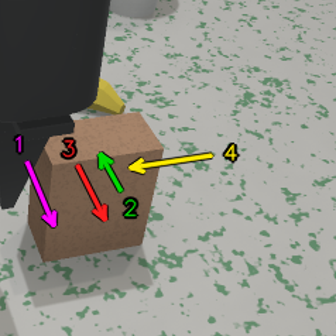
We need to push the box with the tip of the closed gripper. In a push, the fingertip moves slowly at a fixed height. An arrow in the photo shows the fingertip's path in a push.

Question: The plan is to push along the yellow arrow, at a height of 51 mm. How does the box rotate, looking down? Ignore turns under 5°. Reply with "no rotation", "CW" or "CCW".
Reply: no rotation
